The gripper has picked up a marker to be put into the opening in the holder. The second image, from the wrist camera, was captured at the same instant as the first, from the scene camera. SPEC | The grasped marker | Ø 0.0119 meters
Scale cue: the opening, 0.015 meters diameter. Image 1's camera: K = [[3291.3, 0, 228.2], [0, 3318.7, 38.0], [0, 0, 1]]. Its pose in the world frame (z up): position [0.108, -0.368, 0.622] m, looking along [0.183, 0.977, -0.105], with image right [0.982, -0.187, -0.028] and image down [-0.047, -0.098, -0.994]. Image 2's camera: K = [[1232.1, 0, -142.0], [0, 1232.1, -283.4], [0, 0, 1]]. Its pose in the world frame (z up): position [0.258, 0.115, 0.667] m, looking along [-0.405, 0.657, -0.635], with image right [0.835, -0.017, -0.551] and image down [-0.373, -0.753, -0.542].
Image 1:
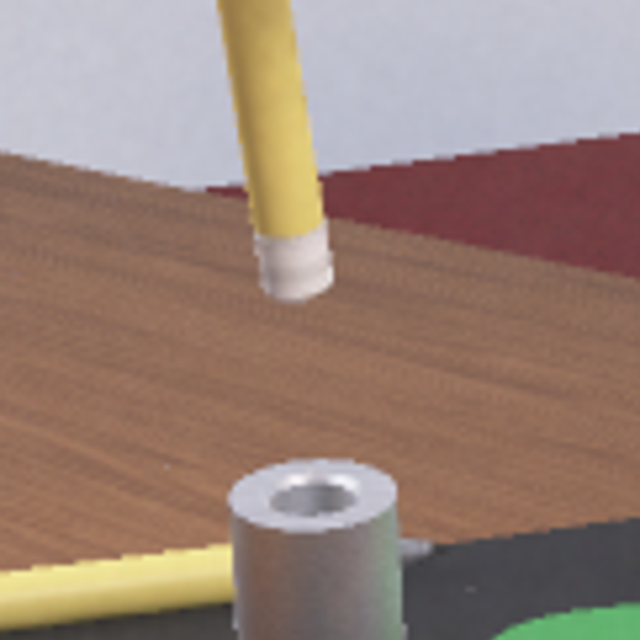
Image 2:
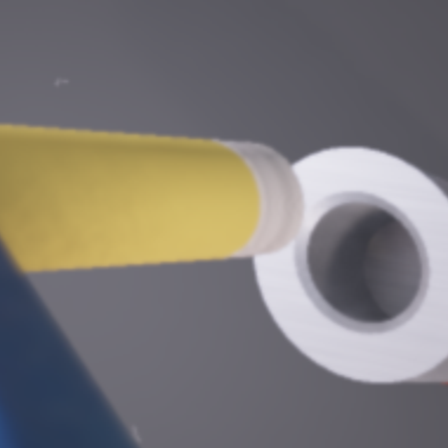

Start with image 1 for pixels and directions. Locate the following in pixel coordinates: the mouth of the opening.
(312, 494)

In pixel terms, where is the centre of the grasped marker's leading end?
(299, 287)

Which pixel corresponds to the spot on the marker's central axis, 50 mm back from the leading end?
(254, 11)

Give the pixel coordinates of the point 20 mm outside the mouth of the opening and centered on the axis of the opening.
(306, 383)

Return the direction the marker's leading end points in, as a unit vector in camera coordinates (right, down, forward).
[0.15, 0.92, 0.37]

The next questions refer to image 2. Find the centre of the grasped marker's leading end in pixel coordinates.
(257, 198)

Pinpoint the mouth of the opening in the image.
(359, 260)

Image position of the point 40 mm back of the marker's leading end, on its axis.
(67, 197)

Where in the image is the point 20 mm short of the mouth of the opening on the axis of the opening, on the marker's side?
(310, 249)

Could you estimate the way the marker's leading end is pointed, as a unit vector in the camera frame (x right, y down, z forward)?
[0.67, 0.27, 0.69]

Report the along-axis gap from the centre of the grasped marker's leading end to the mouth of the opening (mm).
35.5 mm

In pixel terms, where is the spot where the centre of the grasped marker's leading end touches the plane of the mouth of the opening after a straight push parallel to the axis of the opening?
(352, 225)

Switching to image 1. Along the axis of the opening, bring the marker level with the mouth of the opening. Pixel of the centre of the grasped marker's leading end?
(309, 483)

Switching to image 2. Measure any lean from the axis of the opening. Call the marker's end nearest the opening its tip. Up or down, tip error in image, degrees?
Up 6°

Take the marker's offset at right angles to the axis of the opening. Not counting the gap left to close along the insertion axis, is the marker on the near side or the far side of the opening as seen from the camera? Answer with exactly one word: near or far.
far

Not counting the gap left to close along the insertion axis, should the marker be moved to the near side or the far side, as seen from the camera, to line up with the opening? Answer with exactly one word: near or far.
near

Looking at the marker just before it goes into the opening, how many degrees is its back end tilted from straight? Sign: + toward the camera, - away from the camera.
-4°

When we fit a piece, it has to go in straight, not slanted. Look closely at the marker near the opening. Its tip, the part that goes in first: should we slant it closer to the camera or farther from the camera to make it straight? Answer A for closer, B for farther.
B
